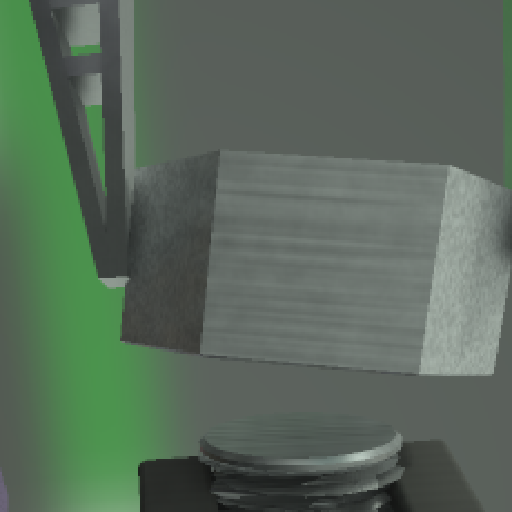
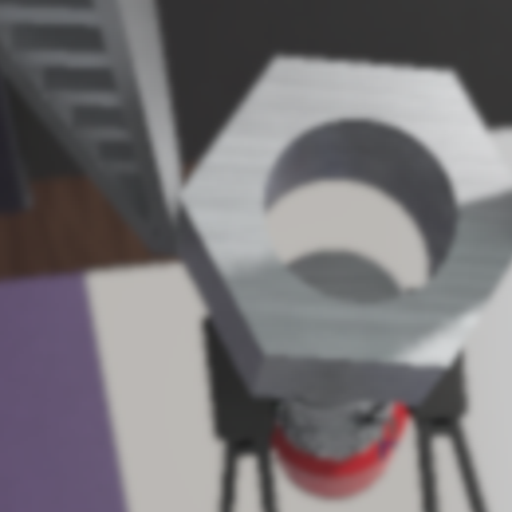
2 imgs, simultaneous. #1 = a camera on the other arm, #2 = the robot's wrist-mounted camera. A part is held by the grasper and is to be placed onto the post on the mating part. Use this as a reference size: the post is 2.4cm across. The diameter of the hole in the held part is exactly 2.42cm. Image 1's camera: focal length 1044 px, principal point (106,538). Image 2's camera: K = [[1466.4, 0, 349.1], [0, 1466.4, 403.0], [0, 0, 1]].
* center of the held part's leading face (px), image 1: (302,359)
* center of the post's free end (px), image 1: (299,433)
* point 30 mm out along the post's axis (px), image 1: (299,157)
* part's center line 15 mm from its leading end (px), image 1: (318,229)
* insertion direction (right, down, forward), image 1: [0.06, 0.94, 0.33]
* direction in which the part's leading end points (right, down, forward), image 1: [-0.08, 0.97, 0.22]
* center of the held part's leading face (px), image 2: (339,263)
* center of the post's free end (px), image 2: (333,328)
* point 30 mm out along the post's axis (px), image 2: (334,288)
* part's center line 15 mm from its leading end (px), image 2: (355,224)
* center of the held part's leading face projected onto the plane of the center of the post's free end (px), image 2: (339,274)
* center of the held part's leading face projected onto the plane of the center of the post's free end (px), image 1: (302,417)
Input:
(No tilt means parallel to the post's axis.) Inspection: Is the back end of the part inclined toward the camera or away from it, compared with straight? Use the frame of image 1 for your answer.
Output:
The back end is inclined 8° away from the camera.
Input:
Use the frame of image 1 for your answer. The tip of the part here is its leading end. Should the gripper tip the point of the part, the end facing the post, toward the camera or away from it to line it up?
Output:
Away from it
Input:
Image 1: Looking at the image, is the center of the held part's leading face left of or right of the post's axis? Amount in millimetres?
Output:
0.4 mm right
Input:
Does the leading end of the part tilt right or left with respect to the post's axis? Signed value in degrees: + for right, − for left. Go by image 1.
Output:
-7
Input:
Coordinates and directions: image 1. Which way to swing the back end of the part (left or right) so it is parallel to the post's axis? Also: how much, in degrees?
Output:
7° left
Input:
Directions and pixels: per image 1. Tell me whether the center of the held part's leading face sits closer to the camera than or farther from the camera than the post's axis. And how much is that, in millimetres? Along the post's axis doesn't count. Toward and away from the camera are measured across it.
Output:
7.8 mm farther
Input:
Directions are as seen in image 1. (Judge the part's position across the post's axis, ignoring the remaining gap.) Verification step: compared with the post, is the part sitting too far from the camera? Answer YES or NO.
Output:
YES
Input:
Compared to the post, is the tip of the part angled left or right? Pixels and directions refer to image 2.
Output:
Left.
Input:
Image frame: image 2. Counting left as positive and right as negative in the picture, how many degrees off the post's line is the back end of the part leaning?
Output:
-7°
